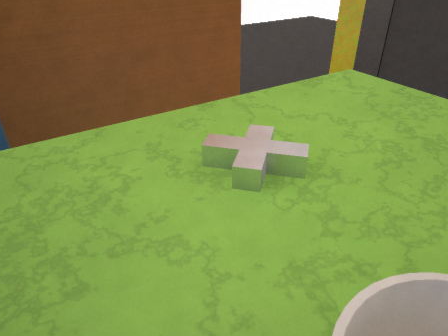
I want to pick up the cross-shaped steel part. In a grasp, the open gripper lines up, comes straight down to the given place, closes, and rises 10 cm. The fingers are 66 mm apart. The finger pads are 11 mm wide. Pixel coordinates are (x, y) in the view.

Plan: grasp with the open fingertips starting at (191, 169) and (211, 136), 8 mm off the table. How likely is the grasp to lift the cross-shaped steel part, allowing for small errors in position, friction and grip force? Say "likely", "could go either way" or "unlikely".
could go either way
